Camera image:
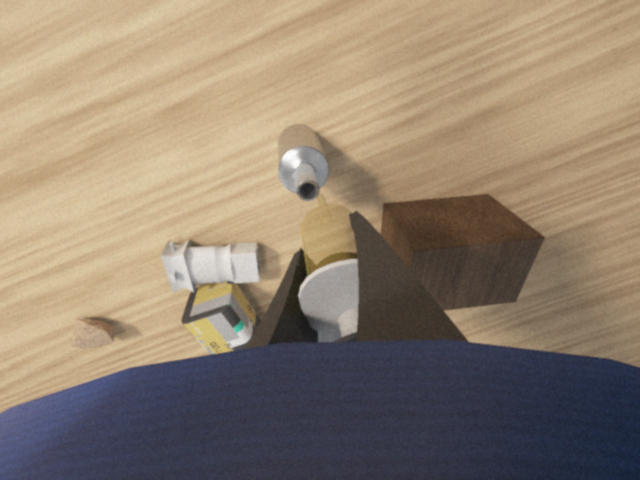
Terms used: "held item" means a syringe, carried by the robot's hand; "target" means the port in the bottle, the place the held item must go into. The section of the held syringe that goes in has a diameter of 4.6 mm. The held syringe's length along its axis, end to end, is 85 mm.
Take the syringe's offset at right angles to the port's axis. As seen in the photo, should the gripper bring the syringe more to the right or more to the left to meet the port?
It should bring it more to the left.
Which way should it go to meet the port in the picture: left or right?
Left
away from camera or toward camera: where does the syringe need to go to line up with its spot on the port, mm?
toward camera, 2.3 mm
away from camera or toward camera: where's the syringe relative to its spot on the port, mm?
away from camera, 2.3 mm
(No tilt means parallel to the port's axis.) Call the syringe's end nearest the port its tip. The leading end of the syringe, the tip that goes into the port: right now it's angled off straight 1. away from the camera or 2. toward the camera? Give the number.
2
